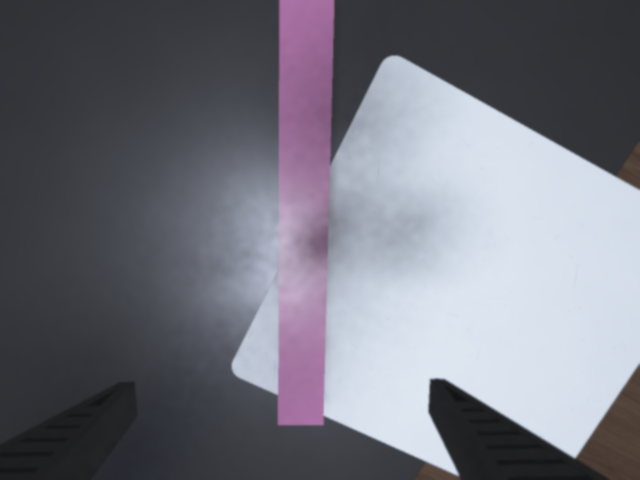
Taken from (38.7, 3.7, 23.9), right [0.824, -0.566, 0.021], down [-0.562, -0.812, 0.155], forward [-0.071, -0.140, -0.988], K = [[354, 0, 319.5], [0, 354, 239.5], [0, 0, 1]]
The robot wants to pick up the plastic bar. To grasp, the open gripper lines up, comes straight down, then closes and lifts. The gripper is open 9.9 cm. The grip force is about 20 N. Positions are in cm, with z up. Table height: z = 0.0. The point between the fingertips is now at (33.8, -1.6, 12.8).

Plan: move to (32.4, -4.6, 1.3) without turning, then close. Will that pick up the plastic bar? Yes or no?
Yes
